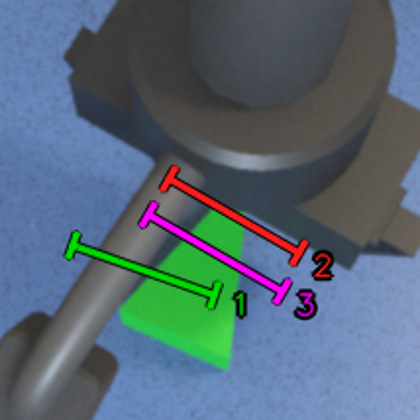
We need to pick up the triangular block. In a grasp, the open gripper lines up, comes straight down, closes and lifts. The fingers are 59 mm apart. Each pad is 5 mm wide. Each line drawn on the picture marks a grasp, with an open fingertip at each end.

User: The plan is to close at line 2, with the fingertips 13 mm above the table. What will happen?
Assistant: It's held firmly, and lifts cleanly.
